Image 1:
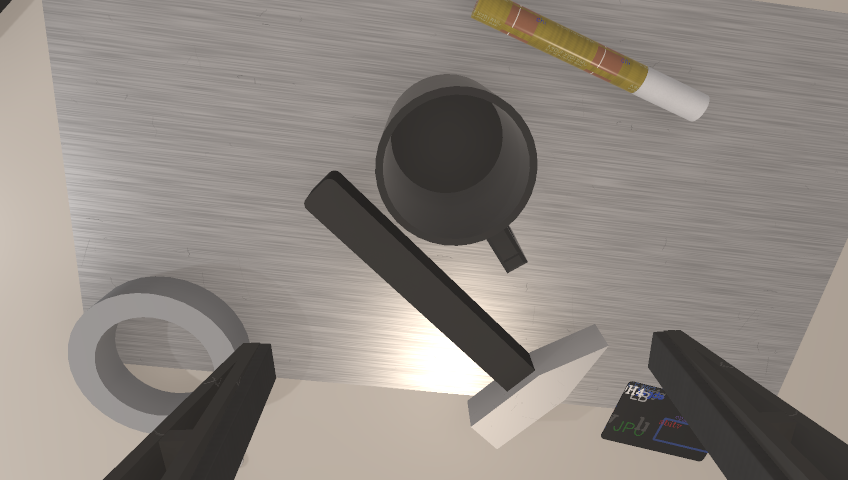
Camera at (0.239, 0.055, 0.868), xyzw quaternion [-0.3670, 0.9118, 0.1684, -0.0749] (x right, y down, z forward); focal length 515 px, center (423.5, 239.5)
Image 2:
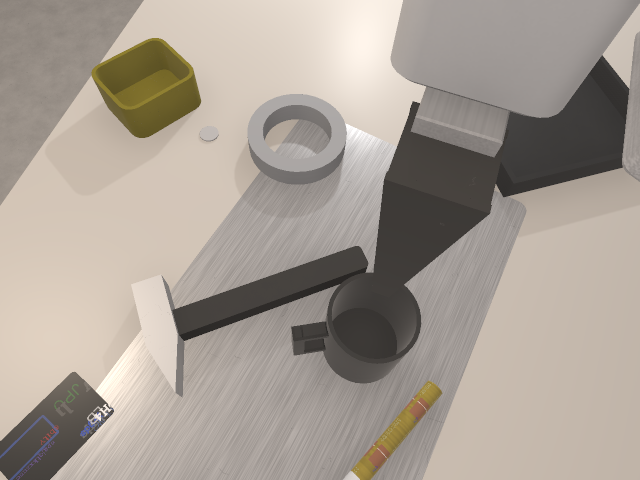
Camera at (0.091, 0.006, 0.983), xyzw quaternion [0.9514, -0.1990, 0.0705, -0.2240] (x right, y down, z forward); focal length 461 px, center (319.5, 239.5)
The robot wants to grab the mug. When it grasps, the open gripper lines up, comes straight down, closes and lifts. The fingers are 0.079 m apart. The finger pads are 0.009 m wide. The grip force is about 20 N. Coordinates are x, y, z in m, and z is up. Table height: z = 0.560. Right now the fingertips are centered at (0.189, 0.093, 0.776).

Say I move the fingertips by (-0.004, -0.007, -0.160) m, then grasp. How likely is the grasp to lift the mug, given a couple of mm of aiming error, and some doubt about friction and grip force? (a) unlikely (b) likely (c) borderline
b
